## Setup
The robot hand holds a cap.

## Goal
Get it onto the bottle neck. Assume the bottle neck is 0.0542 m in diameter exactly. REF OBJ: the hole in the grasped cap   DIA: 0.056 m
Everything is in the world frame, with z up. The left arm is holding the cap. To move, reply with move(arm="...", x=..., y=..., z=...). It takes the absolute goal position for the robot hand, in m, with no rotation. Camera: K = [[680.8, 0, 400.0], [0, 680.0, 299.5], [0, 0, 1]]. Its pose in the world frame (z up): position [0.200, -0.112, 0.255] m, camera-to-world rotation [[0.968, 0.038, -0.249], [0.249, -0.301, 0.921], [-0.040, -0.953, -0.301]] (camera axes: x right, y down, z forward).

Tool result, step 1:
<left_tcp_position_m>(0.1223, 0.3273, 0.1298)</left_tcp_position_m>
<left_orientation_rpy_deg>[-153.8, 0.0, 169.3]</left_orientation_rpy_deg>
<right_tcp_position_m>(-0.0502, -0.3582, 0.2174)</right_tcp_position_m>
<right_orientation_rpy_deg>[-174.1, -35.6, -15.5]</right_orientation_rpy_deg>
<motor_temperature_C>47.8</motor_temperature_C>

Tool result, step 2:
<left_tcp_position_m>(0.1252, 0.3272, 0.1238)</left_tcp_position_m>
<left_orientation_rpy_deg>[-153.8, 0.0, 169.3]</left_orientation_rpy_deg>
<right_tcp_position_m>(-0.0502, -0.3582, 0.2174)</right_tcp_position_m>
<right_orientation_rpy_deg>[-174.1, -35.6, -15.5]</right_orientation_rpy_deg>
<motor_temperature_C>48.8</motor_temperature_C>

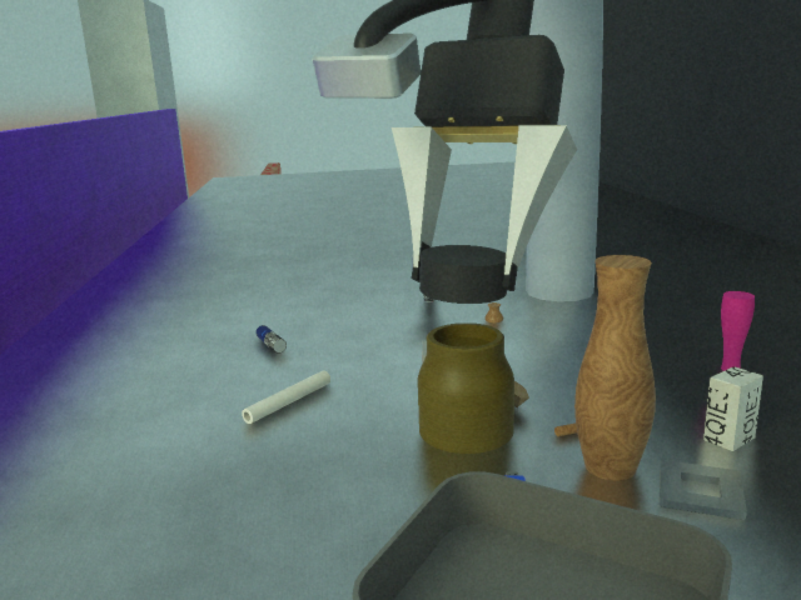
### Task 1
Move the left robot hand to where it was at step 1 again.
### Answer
move(arm="left", x=0.1223, y=0.3273, z=0.1298)

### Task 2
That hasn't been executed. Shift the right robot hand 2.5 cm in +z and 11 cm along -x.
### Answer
move(arm="right", x=-0.1602, y=-0.3582, z=0.2424)
